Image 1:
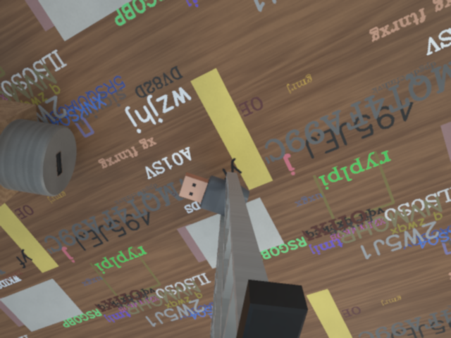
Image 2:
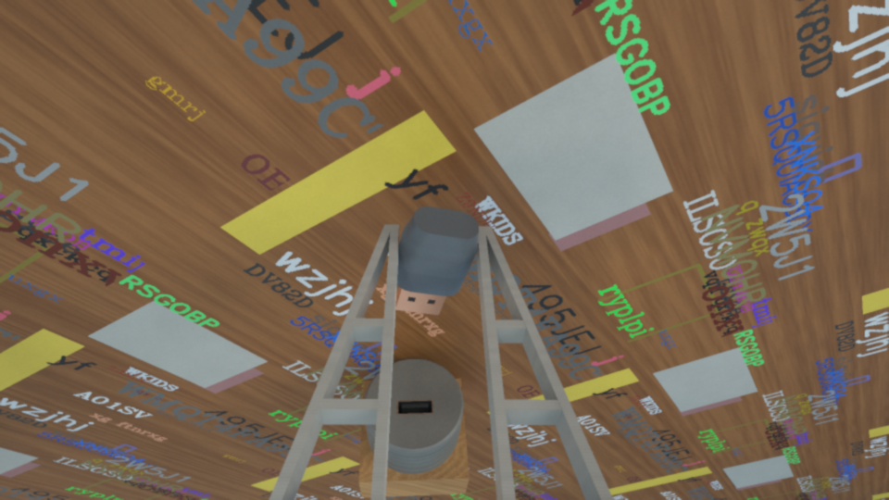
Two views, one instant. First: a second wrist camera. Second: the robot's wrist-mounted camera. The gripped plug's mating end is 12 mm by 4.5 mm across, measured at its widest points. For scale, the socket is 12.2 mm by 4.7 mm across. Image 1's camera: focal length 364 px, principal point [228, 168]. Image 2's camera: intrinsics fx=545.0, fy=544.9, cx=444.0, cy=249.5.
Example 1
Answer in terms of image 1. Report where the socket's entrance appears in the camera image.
[59, 163]
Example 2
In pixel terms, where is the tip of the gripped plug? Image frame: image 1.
[182, 183]
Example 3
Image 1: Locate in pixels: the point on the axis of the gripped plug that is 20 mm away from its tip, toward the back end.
[220, 196]
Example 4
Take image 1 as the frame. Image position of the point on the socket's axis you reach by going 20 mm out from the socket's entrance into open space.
[98, 170]
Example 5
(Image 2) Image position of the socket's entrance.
[415, 407]
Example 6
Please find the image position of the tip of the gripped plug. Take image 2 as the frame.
[417, 306]
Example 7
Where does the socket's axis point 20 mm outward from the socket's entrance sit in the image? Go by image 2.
[415, 380]
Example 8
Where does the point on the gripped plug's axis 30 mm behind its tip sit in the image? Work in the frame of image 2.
[443, 231]
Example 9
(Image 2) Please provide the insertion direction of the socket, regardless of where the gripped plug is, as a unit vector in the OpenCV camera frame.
[-0.05, 0.65, 0.76]
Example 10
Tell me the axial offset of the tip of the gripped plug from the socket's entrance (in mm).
62.9 mm
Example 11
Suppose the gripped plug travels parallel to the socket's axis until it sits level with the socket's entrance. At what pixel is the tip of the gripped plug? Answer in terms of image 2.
[414, 407]
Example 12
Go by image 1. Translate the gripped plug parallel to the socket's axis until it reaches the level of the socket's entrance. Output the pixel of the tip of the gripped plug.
[59, 163]
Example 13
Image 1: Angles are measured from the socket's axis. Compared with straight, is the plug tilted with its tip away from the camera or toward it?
It's tilted with its tip toward the camera.
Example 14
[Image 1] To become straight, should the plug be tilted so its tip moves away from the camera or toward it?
It should be tilted so its tip moves away from the camera.
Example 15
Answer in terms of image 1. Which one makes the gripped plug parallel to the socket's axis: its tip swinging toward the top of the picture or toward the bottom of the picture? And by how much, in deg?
down, 9.1°
